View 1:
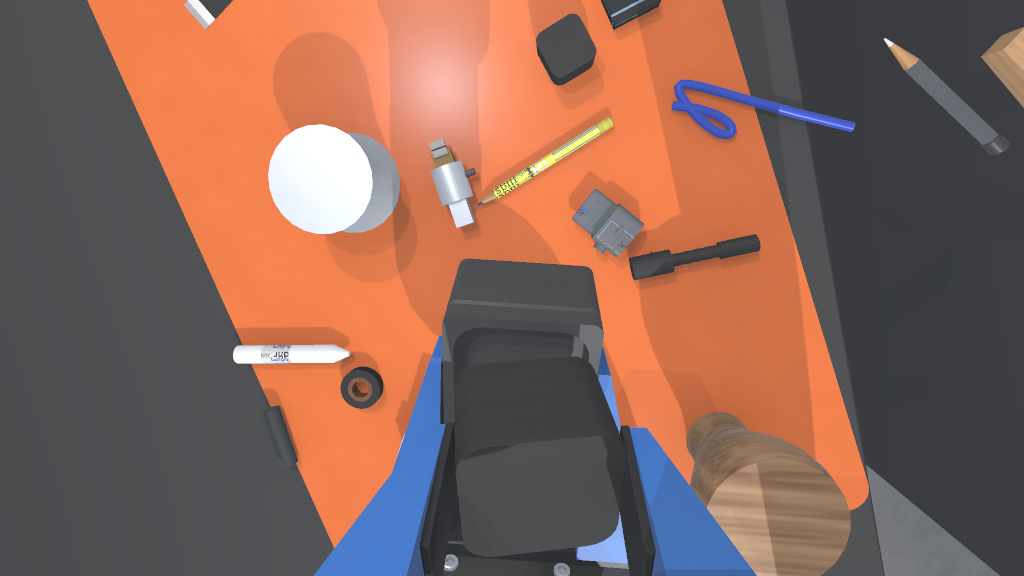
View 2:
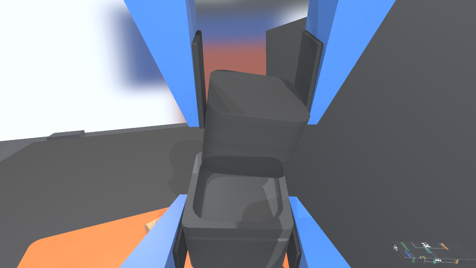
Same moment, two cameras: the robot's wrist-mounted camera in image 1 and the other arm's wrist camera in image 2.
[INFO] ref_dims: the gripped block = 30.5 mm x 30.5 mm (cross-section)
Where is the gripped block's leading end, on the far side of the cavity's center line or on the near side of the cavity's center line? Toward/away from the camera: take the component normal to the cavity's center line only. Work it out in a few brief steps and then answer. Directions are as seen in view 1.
View 1: leading end at (525, 414), cavity at (518, 383)
View 2: leading end at (243, 146), cavity at (238, 184)
Let g be the gap along the axis, d the offset away from view 1's camera, and s the offset to the right in view 1
s ≈ 1.9 mm
In view 1 it looks 6.7 mm out along the axis: 0.65 g + 0.76 d - 0.01 s = 6.7
In view 2 it looks 14.0 mm out along the axis: 0.66 g - 0.75 d + 0.02 s = 14.0
Solving: g = 15.8 mm, d = -4.7 mm
Final answer: Near side
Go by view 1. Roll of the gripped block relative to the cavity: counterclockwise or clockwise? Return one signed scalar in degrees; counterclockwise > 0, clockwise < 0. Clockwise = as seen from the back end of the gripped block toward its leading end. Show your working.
Across its leading end, its midline runs from (456, 421) to (592, 408)
Matched to the cavity, that would run from (456, 417) to (592, 411)
So it's rolled about 4° counterclockwise
Final answer: 4
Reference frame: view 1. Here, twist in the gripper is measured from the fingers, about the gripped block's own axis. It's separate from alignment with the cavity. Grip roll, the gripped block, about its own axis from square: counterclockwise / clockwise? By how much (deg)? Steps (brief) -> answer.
Across its leading end, its midline runs from (456, 421) to (592, 408)
Square in the fingers, that would run from (456, 420) to (592, 408)
So it's rolled about 0°
Final answer: 0°
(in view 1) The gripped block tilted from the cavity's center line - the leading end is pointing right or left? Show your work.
Leading end at (525, 414)
20 mm back along its center line: (539, 488)
If it were straight, that would be at (523, 489)
The difference has a component of 16.5 px right
At about 5.28 px/mm, that's 16.5 / 5.28 = 3.1 mm
Its back end leans asin(3.1 / 20) = 9° that way, so its leading end points left
Final answer: Left
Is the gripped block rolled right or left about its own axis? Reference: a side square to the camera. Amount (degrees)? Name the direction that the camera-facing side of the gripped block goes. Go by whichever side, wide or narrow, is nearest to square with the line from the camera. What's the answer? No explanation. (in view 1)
8° right
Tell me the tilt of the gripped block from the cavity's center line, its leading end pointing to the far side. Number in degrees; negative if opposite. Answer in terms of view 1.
1
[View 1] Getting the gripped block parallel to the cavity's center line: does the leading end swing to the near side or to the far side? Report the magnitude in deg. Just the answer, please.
1° to the near side
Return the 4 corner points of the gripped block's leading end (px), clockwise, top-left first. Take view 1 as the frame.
(451, 366), (596, 353), (589, 456), (461, 469)
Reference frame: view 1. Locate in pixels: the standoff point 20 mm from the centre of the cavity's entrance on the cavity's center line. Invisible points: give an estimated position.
(515, 443)
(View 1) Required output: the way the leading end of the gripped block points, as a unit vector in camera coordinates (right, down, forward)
[-0.11, -0.49, 0.86]
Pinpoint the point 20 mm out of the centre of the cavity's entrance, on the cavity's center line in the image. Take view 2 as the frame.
(238, 145)
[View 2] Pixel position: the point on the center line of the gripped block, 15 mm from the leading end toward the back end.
(251, 112)
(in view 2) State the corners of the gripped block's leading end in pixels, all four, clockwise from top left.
(205, 119), (275, 127), (291, 179), (200, 172)
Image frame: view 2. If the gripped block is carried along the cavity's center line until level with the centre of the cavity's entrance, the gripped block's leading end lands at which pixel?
(242, 175)
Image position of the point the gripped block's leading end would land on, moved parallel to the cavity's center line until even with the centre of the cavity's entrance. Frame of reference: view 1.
(527, 369)
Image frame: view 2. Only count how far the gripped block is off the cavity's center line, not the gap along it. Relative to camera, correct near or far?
Near
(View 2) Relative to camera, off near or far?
Far
